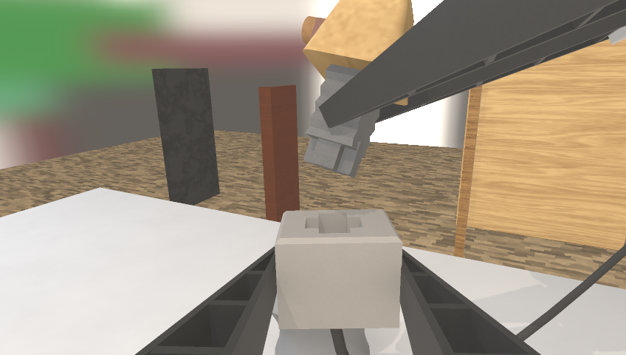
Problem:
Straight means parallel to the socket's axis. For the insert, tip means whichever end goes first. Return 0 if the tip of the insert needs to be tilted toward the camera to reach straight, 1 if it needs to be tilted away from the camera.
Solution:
1
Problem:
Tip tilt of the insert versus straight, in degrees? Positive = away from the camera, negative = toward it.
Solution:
-15.1°
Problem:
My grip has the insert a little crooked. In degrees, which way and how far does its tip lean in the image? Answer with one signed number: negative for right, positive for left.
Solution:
19.0°
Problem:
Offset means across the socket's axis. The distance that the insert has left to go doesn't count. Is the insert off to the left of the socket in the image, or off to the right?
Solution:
It's off to the left.
